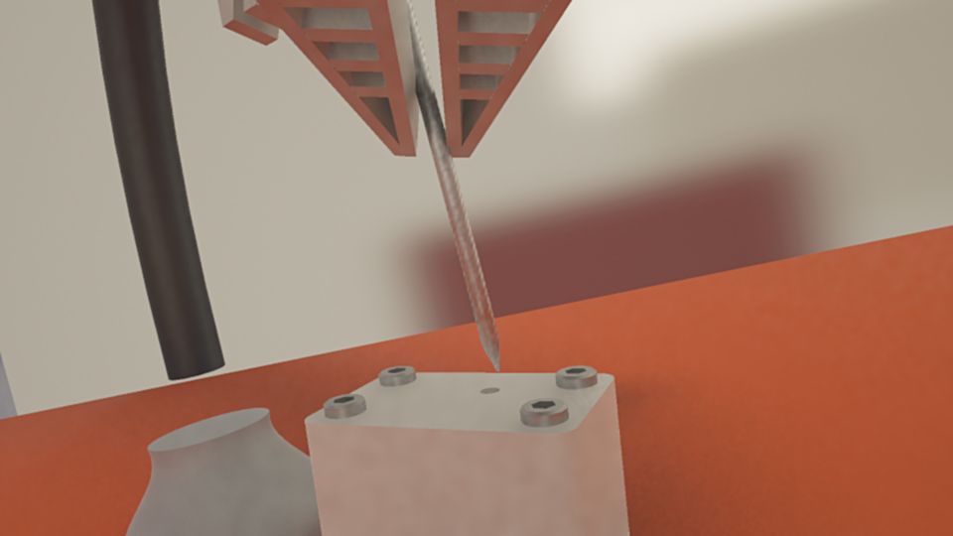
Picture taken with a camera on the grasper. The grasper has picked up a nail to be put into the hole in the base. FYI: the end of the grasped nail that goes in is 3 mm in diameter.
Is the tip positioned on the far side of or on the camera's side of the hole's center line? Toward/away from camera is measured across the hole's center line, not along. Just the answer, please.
Camera's side
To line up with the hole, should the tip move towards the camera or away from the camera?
Away
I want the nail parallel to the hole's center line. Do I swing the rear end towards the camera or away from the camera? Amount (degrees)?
Towards, 3 deg
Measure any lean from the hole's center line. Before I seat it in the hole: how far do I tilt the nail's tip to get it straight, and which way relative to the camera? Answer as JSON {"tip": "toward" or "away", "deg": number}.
{"tip": "away", "deg": 3}
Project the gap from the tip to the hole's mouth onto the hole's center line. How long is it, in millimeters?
4 mm
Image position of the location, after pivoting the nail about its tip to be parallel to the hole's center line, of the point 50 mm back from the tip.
[461, 55]
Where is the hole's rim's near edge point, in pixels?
[490, 393]
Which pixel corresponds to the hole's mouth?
[489, 390]
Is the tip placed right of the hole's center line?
Yes
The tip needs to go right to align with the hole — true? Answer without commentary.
No
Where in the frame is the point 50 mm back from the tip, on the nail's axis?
[419, 68]
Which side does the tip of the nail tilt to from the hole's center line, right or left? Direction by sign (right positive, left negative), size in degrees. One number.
8
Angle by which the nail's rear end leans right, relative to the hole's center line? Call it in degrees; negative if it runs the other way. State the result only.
-8
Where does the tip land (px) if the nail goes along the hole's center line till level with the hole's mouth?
[501, 392]
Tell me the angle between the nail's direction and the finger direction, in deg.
69 deg
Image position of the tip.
[498, 370]
